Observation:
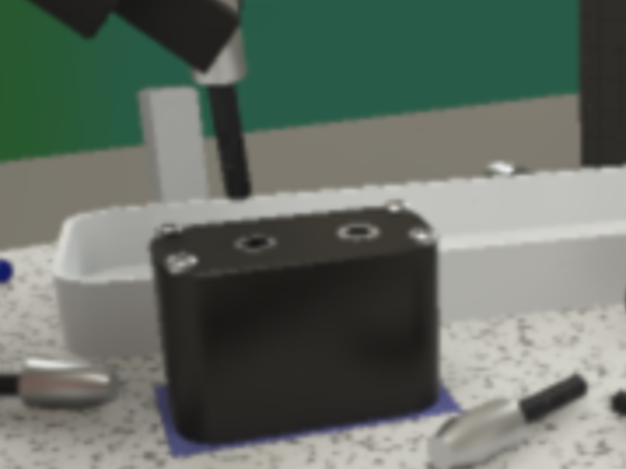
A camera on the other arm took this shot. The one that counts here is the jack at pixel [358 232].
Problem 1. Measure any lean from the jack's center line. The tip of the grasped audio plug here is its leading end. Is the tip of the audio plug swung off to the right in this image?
Yes.
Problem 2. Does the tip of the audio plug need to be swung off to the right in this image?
No.
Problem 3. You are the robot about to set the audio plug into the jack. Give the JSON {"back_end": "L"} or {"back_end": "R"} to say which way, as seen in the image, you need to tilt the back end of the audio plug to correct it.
{"back_end": "R"}
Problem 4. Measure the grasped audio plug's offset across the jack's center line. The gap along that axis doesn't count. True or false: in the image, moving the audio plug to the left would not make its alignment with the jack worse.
False
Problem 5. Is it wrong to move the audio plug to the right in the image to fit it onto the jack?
No
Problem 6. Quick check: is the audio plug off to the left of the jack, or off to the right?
It's off to the left.
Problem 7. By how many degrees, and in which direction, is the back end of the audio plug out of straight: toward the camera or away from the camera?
8°, toward the camera
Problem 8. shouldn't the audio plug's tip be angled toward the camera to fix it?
yes
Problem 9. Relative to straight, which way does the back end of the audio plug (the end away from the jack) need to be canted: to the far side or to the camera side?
Far side
